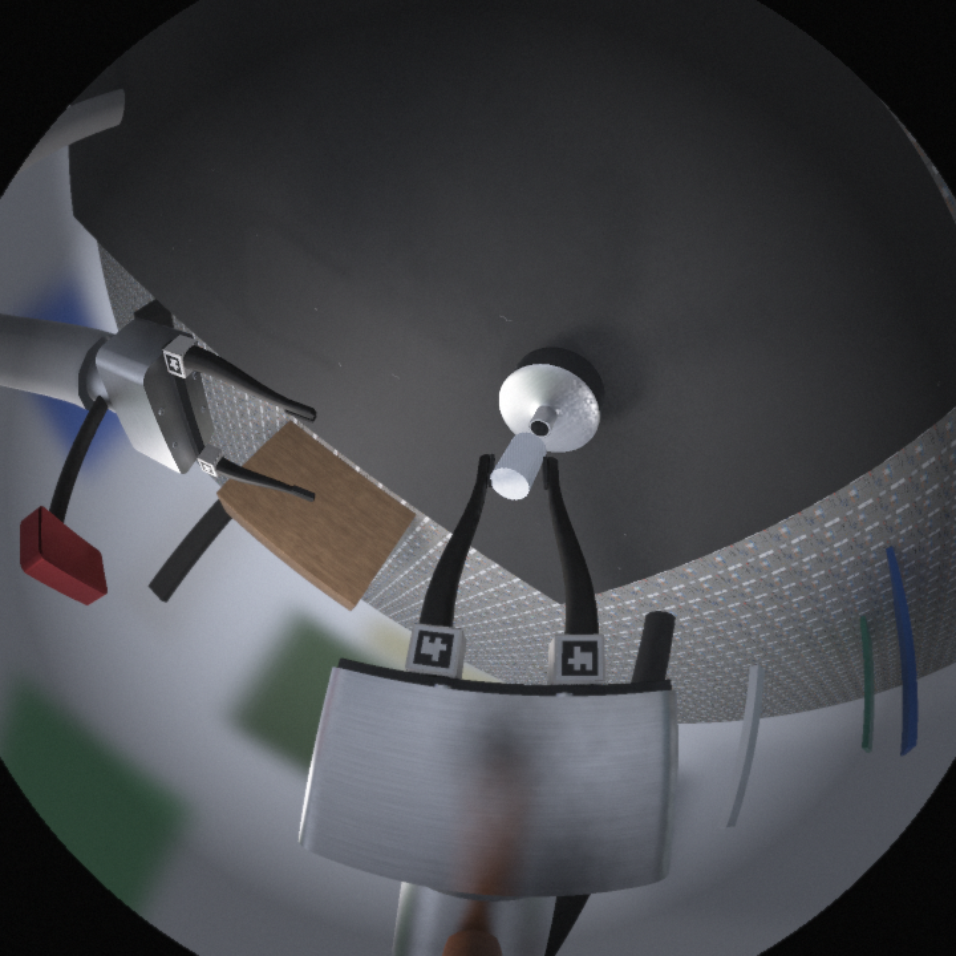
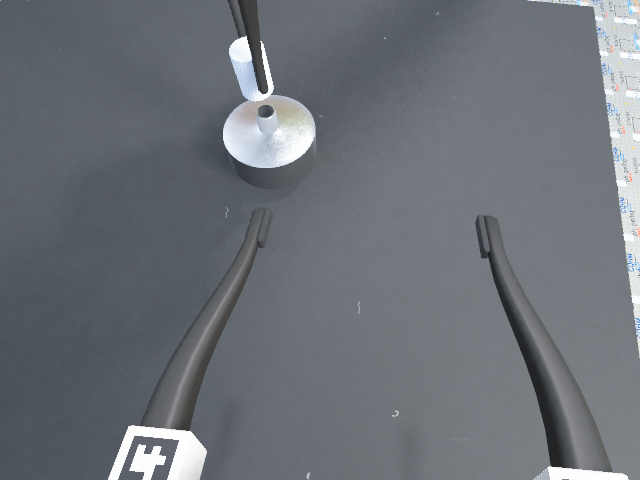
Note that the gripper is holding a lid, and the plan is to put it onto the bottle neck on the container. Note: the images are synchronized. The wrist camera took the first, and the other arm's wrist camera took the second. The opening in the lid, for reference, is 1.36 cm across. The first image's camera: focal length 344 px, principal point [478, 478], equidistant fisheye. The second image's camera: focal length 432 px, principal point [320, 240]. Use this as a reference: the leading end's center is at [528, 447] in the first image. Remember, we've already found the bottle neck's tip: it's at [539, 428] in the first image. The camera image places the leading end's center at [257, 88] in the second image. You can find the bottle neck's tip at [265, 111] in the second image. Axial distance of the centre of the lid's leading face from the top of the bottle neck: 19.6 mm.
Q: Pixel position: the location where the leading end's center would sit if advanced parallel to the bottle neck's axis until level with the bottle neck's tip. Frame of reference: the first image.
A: [539, 425]
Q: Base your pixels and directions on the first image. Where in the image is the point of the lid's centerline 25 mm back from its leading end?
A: [512, 479]
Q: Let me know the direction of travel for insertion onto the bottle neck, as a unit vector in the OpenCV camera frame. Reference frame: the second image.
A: [0.02, 0.44, 0.90]
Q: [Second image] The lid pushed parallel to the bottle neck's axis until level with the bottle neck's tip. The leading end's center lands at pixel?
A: [262, 112]
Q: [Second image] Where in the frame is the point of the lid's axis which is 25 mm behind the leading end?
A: [247, 54]
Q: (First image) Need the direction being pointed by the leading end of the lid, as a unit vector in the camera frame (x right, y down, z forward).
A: [0.41, -0.63, 0.66]
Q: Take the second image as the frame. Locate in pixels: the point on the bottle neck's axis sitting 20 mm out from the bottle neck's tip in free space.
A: [260, 87]
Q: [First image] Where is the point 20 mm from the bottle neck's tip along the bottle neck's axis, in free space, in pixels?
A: [528, 451]
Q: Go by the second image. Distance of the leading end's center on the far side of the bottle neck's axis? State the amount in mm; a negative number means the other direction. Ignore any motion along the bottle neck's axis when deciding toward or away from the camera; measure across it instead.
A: -0.5
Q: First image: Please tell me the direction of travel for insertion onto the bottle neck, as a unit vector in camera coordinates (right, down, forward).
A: [0.40, -0.68, 0.62]
